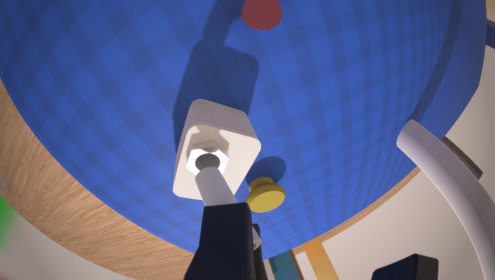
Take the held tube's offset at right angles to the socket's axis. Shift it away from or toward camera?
Away
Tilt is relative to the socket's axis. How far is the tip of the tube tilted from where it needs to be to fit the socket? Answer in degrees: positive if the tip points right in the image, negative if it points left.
-14°
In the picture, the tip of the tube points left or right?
left
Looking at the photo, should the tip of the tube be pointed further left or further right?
It should be pointed further right.
